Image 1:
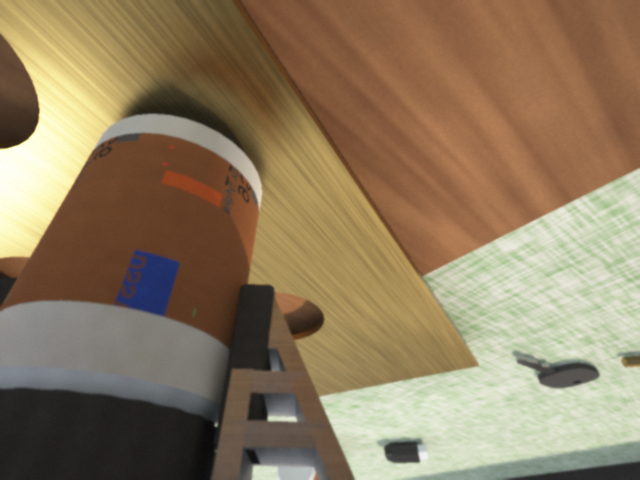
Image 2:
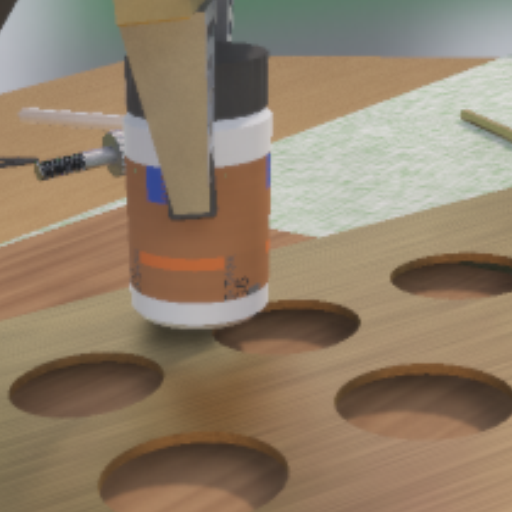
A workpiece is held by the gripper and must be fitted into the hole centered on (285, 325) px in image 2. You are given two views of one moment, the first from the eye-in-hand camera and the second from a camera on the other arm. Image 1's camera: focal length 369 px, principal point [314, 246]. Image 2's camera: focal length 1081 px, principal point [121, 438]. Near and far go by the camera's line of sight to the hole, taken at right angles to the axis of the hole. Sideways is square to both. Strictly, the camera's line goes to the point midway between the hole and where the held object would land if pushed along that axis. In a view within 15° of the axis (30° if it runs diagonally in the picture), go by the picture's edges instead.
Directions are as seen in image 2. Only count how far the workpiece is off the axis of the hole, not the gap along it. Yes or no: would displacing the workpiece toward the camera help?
Yes
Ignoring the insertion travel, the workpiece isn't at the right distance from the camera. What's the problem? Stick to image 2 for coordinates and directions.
It's too far from the camera.
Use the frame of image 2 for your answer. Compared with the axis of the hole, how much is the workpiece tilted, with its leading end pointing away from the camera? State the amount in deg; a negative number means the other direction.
1
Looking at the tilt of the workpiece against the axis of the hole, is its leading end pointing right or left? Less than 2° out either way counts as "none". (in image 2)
left
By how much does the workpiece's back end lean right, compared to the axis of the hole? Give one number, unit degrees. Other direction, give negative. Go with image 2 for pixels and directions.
4
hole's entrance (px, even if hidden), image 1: [159, 235]
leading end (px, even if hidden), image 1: [184, 177]
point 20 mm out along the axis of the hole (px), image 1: [136, 298]
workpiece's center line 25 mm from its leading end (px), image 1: [152, 271]
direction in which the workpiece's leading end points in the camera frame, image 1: [0.03, -0.81, 0.59]
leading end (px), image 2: [199, 305]
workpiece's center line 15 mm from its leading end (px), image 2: [198, 250]
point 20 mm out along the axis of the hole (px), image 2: [281, 246]
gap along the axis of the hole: 1.7 mm
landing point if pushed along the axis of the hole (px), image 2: [200, 312]
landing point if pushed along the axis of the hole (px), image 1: [186, 172]
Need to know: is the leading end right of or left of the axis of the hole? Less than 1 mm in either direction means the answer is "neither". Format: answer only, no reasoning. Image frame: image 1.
neither
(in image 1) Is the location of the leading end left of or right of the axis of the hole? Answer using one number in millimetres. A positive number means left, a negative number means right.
-0.6
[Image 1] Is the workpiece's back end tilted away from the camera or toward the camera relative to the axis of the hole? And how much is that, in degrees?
4° away
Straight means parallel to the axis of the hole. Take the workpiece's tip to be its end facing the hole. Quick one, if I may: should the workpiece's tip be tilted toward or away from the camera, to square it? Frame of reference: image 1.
Away
